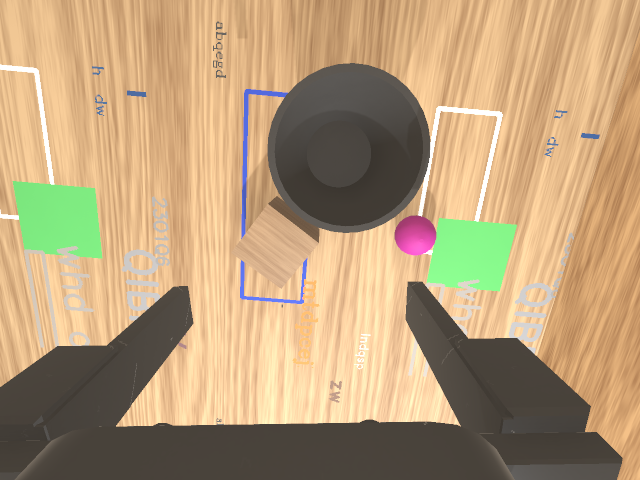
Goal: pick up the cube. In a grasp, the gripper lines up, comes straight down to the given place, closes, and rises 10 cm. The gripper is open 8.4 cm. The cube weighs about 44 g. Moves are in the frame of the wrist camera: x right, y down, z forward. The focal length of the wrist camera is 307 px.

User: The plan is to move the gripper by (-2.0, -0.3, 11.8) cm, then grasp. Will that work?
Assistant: No.

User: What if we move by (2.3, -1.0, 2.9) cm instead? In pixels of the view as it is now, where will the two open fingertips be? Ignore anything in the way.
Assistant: (263, 271) and (437, 268)

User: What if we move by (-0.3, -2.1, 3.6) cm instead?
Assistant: (215, 248) and (380, 245)

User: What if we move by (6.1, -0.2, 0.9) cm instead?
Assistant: (344, 296) and (545, 292)

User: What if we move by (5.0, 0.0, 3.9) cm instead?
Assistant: (319, 288) and (482, 285)

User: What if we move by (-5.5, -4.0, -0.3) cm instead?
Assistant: (43, 201) and (263, 196)

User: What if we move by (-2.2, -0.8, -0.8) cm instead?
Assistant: (122, 288) and (353, 284)
